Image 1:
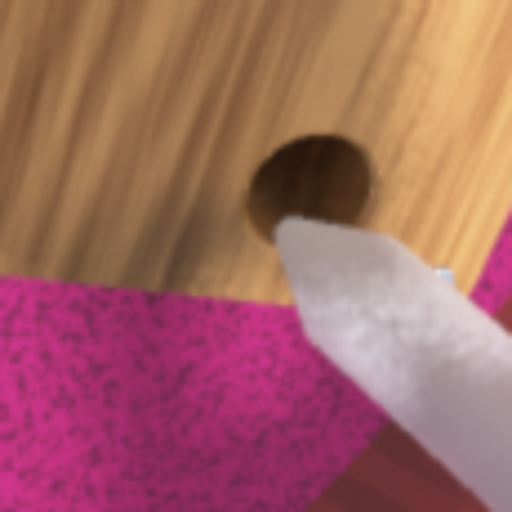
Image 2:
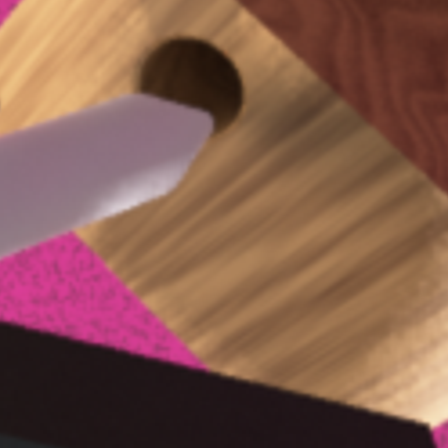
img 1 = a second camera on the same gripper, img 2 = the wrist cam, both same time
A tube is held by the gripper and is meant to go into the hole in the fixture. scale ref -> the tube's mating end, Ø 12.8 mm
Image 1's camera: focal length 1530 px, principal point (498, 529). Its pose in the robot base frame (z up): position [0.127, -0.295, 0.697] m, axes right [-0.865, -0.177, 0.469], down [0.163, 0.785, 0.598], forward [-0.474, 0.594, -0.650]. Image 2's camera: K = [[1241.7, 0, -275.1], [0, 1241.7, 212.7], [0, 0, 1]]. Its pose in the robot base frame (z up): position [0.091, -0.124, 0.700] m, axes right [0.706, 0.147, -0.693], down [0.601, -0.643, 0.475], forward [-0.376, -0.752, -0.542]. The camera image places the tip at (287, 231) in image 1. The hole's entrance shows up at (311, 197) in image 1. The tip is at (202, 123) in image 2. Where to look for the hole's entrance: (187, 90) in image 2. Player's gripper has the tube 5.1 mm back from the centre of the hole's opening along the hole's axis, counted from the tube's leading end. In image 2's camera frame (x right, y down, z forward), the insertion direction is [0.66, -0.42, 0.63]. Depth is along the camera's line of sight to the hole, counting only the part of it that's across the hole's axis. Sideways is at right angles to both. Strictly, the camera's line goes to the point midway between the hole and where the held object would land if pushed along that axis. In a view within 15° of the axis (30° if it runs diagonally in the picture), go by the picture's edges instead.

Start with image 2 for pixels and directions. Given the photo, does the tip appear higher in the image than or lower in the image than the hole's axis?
lower

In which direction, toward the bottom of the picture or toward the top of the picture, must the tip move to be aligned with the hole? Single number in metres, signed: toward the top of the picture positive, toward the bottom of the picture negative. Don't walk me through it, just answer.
0.0043

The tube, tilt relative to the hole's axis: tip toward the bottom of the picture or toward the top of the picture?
down

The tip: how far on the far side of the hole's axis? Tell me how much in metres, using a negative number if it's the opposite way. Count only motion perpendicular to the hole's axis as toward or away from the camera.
-0.0014

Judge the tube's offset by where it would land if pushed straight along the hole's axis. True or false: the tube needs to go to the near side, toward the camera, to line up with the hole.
False

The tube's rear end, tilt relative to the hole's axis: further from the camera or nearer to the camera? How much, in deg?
further, 5 degrees

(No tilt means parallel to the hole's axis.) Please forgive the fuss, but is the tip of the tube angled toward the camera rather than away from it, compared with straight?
Yes
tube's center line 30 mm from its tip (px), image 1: (479, 402)
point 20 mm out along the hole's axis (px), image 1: (386, 314)
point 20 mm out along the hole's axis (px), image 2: (116, 151)
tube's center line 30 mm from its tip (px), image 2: (32, 184)
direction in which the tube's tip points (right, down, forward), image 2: [0.83, -0.26, 0.50]
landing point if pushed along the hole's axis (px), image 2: (219, 108)
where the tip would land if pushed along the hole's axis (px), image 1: (270, 202)
